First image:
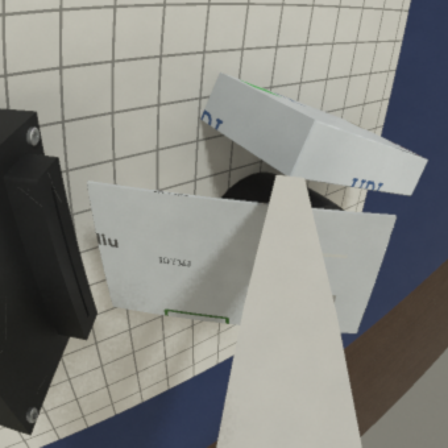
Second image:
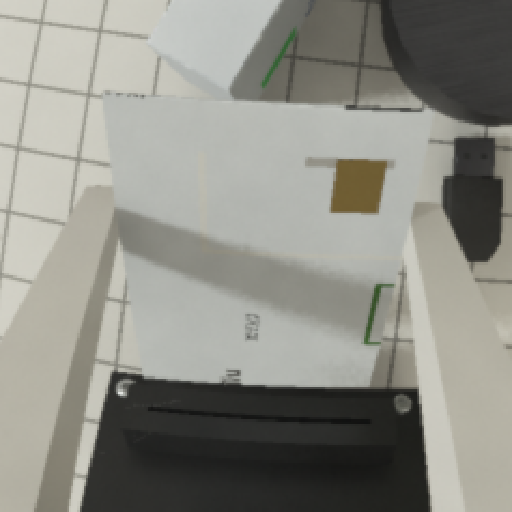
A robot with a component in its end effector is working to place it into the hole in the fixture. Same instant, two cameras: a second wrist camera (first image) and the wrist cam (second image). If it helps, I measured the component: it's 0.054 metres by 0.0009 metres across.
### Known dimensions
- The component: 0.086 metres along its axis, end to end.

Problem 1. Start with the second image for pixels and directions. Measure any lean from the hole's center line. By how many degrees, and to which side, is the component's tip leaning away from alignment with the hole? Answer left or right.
2.0 degrees, left
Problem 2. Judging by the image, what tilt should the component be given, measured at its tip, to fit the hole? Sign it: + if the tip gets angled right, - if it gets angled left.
2.0°
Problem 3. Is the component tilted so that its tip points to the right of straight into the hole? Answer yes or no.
no
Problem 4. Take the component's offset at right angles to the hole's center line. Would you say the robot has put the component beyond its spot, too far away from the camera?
Yes
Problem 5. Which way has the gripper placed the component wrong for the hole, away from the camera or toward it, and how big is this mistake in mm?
Away from the camera, 4.9 mm.
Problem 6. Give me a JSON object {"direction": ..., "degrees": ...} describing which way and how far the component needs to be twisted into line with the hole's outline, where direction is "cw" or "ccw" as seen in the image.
{"direction": "cw", "degrees": 2.2}
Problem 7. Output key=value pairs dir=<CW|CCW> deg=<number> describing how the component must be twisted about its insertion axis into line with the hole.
dir=CW deg=2.2
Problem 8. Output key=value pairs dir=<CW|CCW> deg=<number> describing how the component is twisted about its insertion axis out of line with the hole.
dir=CCW deg=2.2
